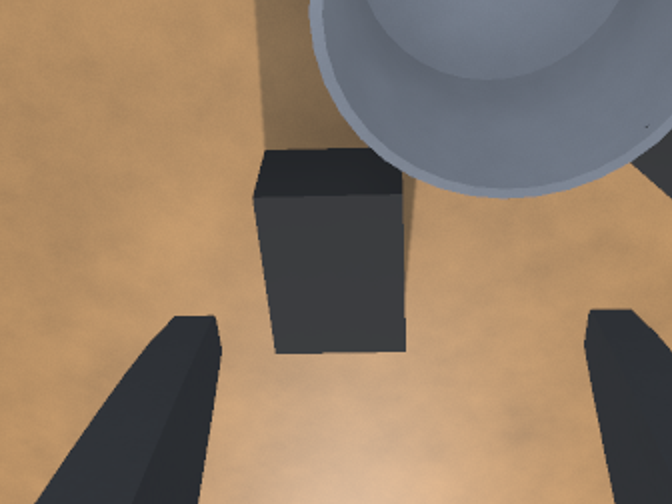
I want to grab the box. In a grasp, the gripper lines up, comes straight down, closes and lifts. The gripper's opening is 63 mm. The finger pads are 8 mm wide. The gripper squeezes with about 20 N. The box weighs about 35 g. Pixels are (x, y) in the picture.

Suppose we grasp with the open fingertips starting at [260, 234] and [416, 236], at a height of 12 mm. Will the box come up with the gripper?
Yes
